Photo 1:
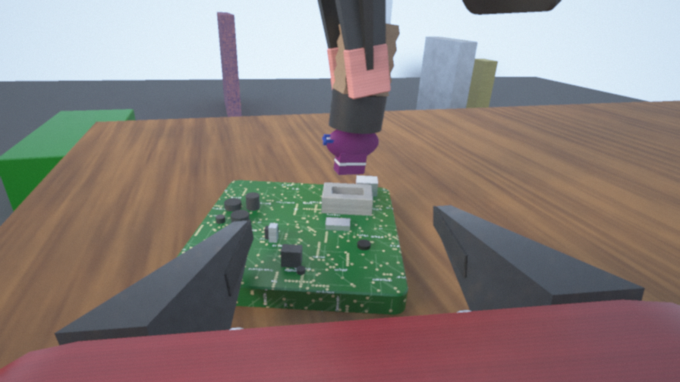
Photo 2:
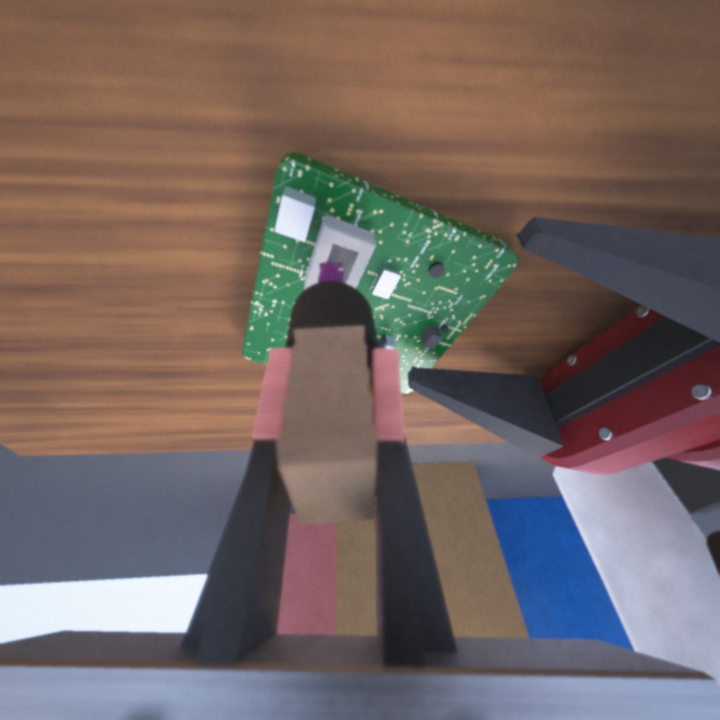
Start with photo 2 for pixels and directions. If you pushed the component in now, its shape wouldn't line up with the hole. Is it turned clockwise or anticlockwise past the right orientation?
It's turned anticlockwise past it.
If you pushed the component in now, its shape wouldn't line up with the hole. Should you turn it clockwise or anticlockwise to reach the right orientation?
Turn it clockwise.
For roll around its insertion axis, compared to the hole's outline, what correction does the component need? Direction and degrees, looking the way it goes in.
Clockwise 23°
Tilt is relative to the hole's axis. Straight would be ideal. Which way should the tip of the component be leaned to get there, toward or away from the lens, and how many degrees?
Toward the lens, 5°
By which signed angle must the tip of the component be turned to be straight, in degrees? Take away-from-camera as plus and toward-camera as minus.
-5°
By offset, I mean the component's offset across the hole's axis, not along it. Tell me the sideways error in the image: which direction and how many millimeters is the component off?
Left, 1.6 mm
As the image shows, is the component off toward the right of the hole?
No
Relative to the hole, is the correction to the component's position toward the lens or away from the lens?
Away from the lens
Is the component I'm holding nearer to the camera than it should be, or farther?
It's nearer than it should be.
